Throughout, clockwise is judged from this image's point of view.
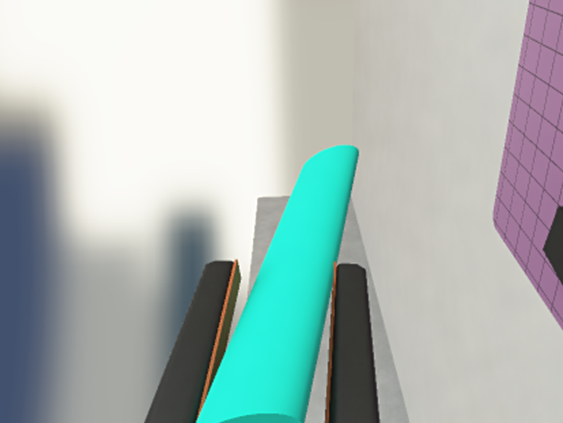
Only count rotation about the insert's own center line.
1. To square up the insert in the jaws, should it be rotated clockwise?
yes
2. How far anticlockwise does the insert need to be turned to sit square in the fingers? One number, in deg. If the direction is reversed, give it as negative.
-29.8
